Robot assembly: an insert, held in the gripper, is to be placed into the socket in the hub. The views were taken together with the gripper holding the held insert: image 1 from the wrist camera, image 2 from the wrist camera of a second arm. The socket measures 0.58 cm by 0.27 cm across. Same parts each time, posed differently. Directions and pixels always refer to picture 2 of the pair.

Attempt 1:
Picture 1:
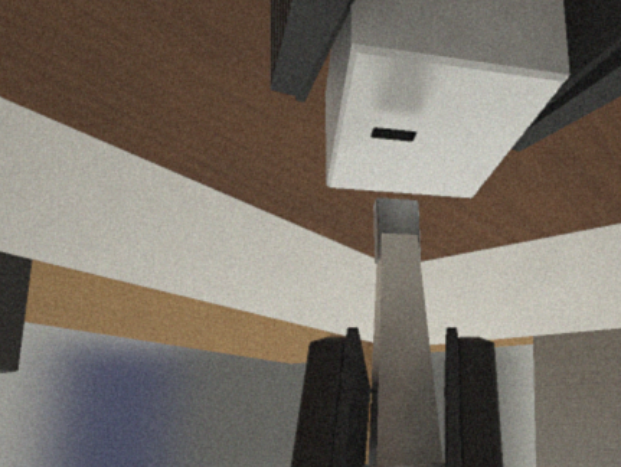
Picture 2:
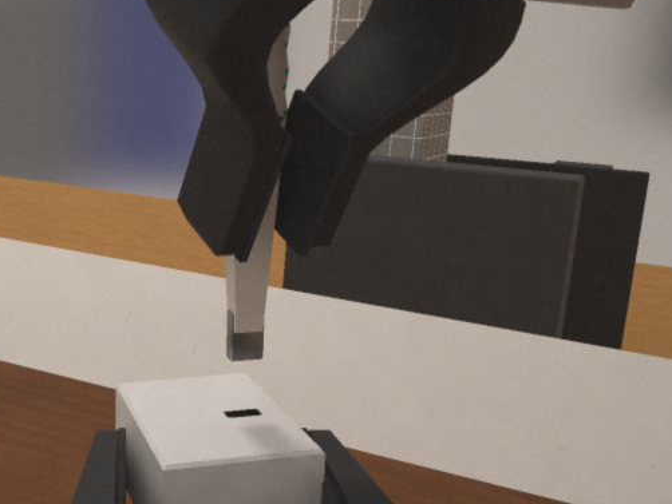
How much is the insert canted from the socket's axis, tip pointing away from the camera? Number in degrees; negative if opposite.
0
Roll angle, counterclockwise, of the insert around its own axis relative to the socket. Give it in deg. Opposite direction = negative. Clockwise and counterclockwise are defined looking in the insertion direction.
0
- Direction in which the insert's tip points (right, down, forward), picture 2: [0.00, 0.98, 0.22]
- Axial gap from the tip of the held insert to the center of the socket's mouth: 9 mm

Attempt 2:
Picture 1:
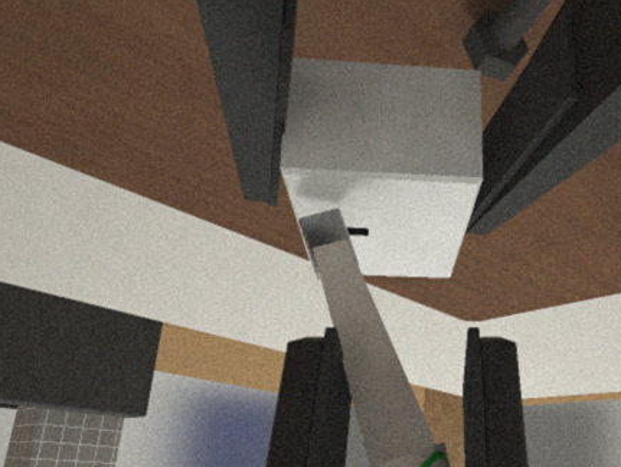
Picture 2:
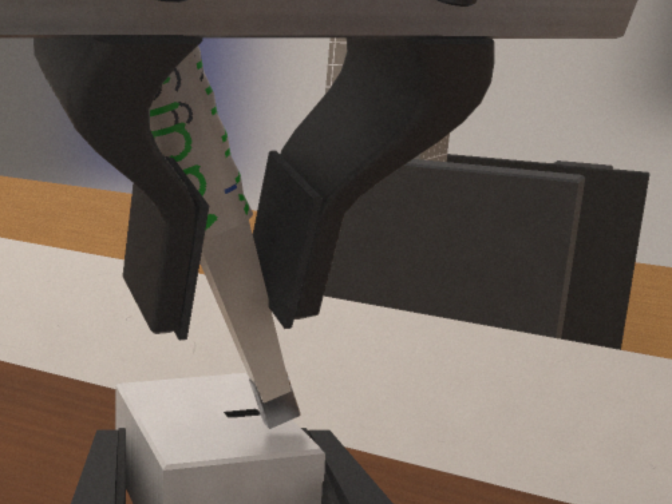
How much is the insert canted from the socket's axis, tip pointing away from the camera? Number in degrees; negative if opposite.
8
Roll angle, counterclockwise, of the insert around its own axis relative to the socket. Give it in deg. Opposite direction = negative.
-1
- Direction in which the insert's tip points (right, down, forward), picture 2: [0.33, 0.90, 0.29]
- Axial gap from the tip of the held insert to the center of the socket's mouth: 2 mm
